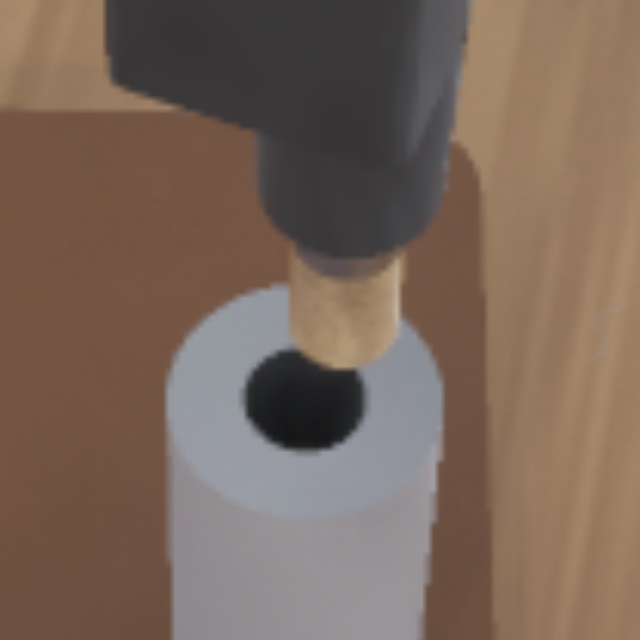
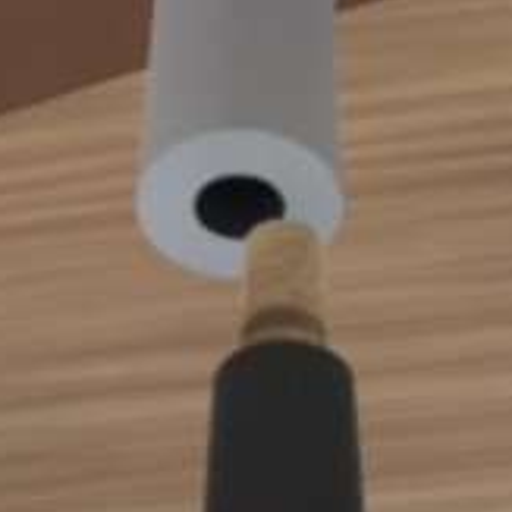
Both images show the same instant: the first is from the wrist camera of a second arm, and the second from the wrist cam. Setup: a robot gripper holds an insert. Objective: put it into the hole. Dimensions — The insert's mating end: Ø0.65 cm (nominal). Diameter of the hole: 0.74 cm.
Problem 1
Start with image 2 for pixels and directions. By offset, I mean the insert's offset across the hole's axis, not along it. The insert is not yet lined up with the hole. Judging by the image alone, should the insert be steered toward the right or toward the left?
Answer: Toward the left
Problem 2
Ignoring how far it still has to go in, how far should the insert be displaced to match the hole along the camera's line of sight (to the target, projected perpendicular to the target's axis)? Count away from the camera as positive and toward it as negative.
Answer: -0.9 mm
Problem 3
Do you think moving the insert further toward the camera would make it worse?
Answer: No
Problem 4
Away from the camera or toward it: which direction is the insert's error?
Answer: Away from the camera.
